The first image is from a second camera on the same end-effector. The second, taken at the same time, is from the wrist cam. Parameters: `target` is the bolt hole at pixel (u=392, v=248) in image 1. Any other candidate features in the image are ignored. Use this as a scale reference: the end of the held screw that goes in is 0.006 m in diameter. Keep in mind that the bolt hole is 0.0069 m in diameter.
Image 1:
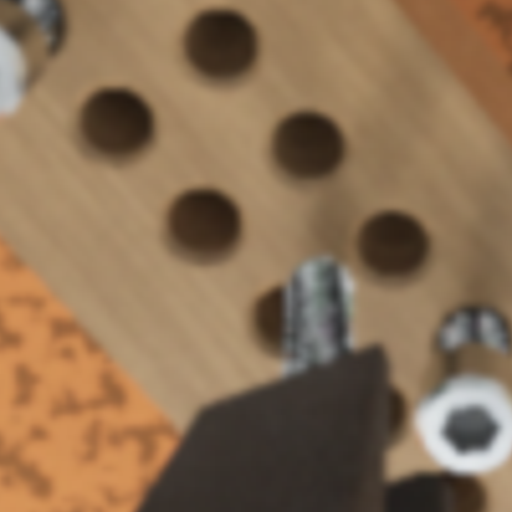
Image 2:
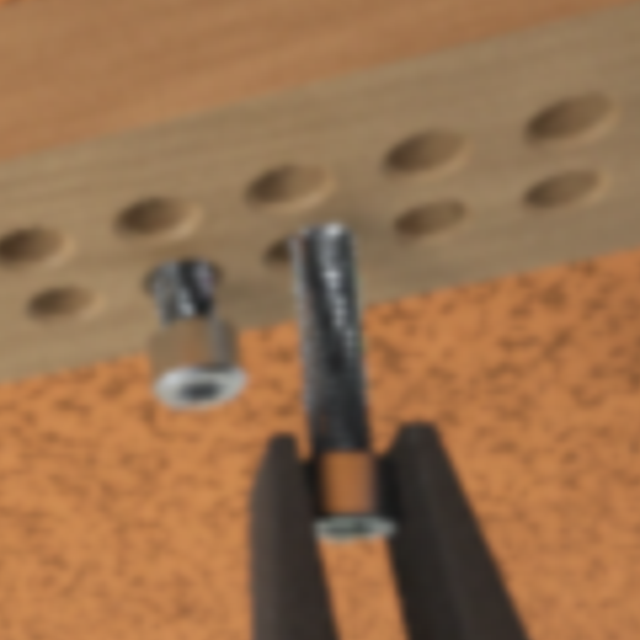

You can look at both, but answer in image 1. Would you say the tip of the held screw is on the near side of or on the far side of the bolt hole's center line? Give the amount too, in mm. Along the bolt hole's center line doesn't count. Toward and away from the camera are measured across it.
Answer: 4 mm to the far side

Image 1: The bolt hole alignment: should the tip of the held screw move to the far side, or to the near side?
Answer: Near side

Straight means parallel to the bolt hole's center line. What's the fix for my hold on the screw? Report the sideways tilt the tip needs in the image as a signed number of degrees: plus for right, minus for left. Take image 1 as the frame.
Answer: 8°

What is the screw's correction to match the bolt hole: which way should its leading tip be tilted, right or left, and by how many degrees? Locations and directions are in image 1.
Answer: Right, 8 degrees

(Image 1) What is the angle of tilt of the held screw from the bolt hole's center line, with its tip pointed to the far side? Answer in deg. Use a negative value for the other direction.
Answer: -1

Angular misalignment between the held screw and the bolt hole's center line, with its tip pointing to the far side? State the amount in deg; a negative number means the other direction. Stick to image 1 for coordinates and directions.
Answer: -1

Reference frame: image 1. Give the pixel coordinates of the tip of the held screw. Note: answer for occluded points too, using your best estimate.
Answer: (319, 283)

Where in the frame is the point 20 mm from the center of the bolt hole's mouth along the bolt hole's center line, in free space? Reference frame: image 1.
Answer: (369, 380)

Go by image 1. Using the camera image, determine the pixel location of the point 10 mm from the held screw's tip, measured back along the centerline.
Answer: (318, 353)

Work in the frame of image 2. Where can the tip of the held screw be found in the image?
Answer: (322, 236)

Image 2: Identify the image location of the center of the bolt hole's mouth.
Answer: (304, 252)

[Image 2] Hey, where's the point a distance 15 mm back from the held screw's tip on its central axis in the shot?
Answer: (335, 386)

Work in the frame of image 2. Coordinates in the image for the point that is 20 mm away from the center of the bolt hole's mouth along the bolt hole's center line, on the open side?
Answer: (344, 437)

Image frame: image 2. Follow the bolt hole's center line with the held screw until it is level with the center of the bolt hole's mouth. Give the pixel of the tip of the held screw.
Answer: (318, 216)

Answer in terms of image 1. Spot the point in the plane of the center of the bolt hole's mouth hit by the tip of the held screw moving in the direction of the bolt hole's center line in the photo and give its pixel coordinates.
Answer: (323, 270)

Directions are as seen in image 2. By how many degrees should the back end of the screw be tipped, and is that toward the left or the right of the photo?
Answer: 7°, toward the right.
